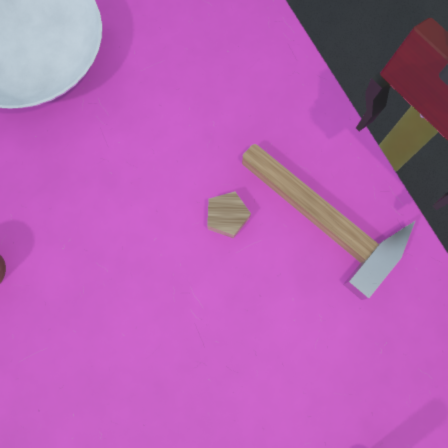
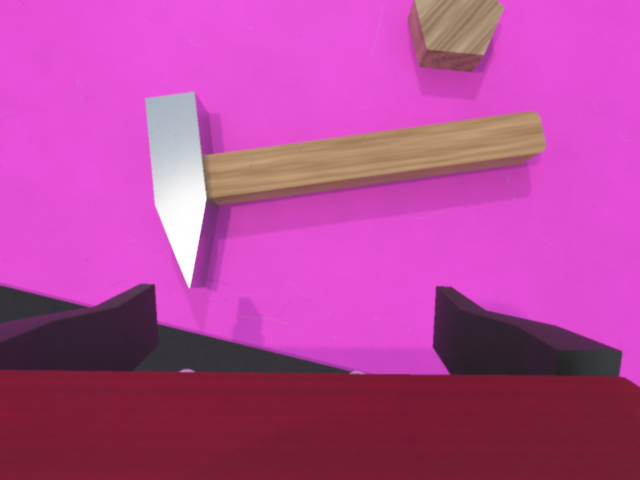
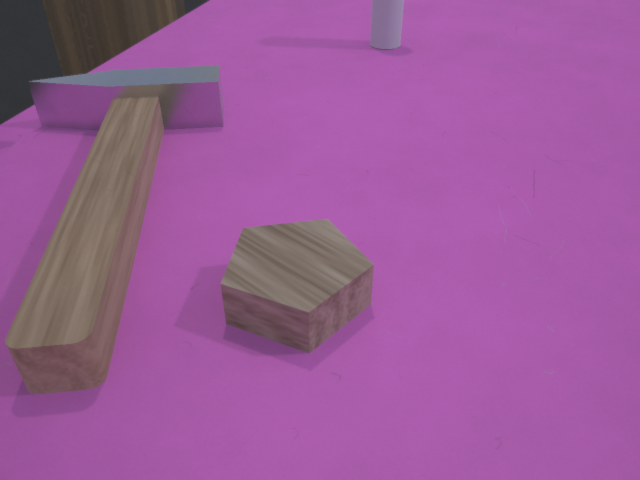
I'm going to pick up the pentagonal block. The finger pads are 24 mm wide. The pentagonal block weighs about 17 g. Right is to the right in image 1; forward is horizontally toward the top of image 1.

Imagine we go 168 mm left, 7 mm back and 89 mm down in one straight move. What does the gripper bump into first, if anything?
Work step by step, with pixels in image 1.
Path of the gripper's tip: [401, 162] to [232, 195]
Height above the table: 72 mm to -17 mm
After 108 mm, a finger hits the hammer at [337, 211].
Answer: The hammer
